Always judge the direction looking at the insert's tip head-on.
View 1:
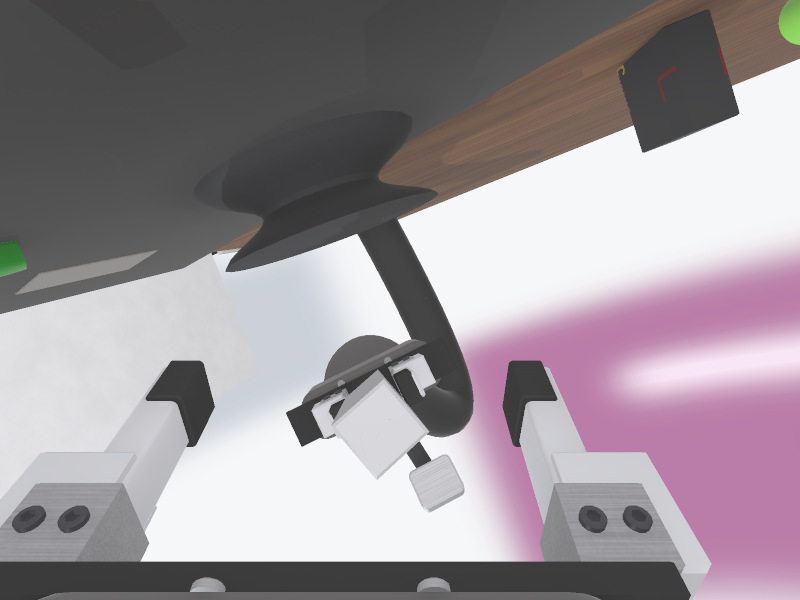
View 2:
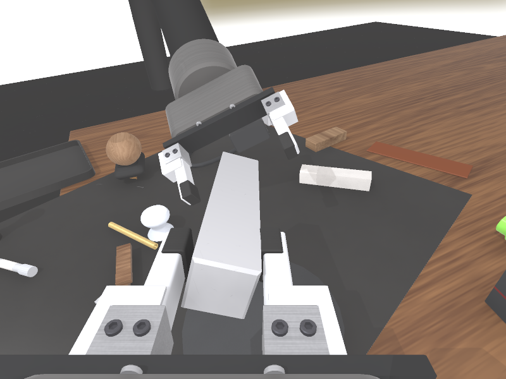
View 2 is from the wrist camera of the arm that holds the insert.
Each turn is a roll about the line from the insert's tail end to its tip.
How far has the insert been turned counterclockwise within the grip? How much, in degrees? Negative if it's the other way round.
+15
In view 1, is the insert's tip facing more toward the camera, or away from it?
Toward
